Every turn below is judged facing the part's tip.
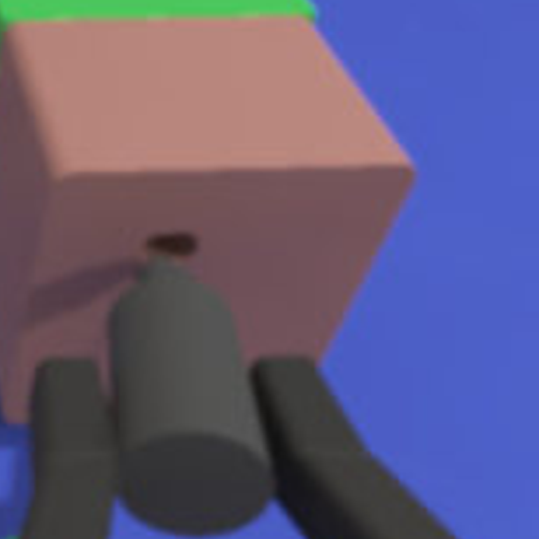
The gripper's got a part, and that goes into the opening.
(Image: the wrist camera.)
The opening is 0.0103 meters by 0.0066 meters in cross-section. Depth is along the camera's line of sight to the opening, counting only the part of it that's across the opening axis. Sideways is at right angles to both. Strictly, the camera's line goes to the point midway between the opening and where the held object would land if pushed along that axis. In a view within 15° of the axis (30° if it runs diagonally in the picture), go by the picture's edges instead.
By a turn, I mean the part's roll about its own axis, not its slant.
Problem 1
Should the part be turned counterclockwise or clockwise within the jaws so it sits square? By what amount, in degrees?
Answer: clockwise, 13°
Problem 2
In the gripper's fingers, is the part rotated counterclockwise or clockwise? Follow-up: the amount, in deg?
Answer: counterclockwise, 13°
